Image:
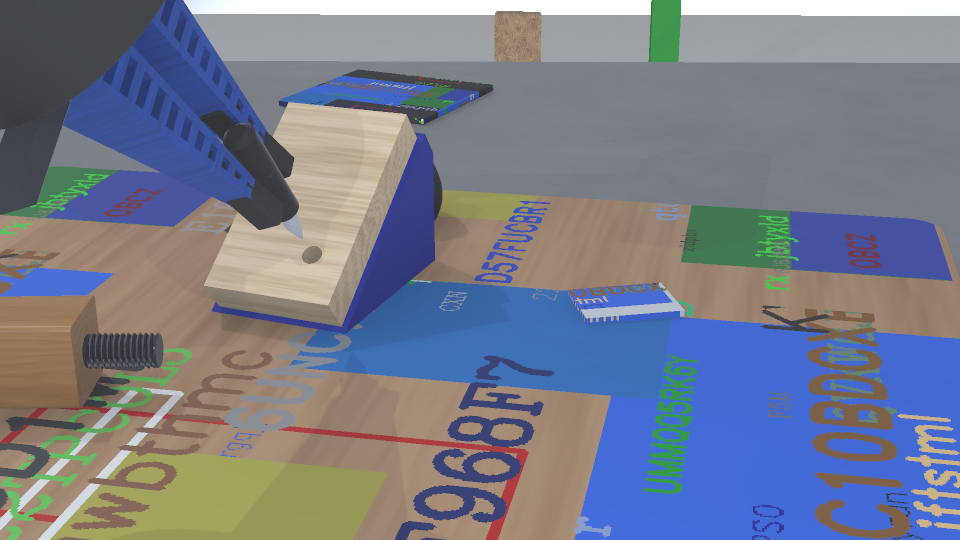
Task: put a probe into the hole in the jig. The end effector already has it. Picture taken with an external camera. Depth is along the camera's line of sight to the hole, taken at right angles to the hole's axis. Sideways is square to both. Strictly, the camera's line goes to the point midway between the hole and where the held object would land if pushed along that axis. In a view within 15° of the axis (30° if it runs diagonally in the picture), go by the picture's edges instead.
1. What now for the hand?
It's lined up and straight, so slide it straight in.
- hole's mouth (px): (311, 254)
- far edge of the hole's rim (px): (307, 247)
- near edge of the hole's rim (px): (316, 261)
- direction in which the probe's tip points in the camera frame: [0.23, 0.53, 0.81]
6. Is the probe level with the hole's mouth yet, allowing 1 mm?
no
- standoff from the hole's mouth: 9.3 mm
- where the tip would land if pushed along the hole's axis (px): (311, 254)
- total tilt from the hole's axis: 0°
